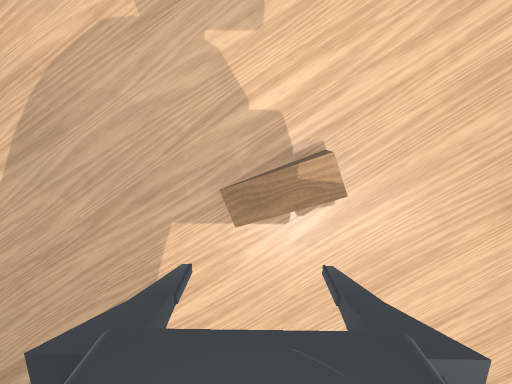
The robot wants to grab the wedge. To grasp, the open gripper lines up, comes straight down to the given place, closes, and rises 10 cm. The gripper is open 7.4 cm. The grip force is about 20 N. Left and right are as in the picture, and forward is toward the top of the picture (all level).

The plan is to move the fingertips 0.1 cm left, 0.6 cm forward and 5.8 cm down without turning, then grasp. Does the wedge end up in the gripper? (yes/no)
no
